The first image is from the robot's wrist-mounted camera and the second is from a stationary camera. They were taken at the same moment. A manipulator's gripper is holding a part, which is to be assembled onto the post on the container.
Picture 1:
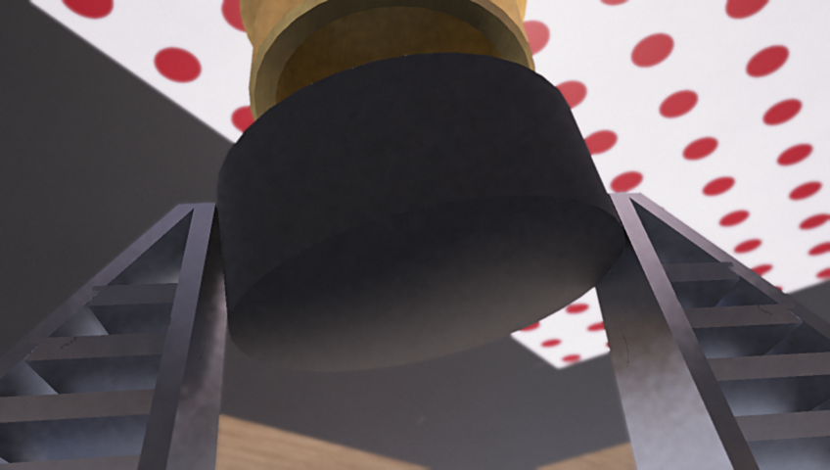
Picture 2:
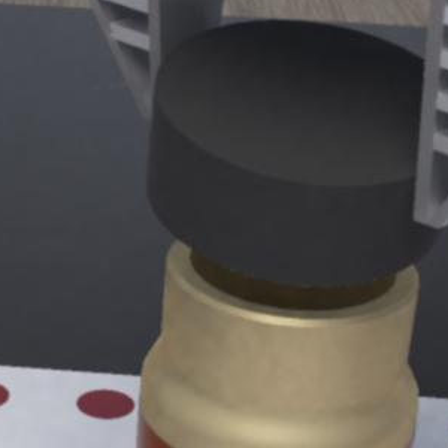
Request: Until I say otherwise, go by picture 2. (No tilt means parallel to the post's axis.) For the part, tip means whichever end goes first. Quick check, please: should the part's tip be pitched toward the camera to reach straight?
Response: Yes
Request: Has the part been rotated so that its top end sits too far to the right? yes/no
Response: yes
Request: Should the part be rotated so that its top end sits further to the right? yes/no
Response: no
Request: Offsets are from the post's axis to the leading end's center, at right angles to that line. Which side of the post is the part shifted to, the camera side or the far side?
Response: The camera side, 1.1 mm.
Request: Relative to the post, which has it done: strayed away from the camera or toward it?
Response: toward
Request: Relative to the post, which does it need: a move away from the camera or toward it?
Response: away
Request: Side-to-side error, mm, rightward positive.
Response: -0.7 mm
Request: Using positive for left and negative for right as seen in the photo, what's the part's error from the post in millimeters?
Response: +0.7 mm
